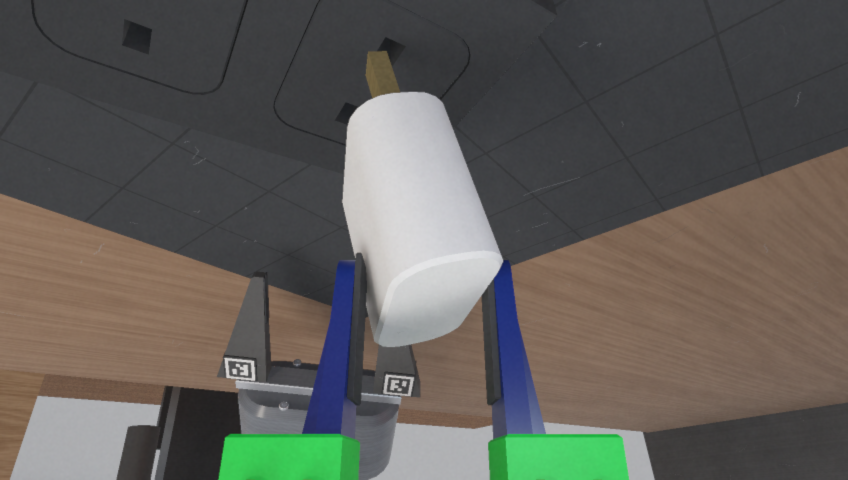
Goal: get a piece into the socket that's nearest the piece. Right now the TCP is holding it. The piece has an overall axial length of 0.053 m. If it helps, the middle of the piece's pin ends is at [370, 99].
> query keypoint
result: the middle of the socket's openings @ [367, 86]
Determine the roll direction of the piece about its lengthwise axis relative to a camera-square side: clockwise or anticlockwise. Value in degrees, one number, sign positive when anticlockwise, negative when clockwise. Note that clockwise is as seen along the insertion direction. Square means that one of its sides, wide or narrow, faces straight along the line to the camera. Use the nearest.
-17

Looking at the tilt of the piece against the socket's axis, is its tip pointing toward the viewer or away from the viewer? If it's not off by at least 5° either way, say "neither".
neither

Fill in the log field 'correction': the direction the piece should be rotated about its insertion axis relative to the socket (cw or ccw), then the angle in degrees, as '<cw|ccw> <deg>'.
cw 21

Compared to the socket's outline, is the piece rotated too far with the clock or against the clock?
against

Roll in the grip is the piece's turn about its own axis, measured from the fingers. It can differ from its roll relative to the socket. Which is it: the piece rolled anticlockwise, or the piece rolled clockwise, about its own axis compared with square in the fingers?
Clockwise

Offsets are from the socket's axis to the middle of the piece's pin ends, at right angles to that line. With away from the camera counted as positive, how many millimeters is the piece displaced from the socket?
-1.8 mm

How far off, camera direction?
1.8 mm too close to the camera.

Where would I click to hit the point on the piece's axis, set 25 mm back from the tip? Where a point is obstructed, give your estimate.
[396, 186]

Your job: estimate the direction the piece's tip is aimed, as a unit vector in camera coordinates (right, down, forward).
[-0.26, -0.86, 0.44]

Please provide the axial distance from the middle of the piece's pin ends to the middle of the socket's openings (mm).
6.3 mm

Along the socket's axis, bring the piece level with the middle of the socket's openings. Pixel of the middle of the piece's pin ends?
[371, 80]
